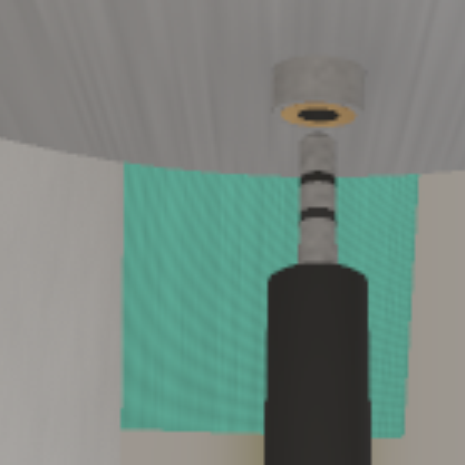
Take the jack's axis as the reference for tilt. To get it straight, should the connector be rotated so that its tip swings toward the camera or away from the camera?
Toward the camera
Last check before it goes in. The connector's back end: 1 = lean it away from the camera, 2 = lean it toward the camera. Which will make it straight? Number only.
1
